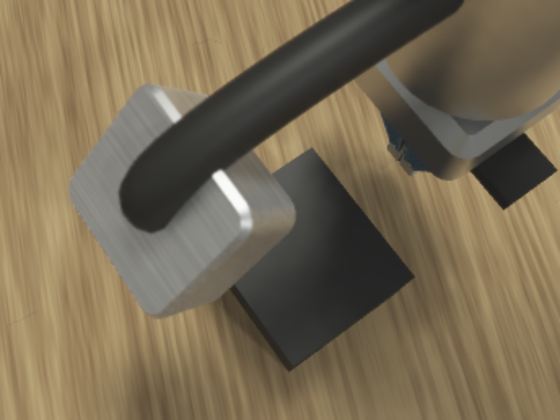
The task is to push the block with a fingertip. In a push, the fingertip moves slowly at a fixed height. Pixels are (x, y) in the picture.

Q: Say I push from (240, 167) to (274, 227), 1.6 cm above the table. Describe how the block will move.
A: It slides along with almost no turn.
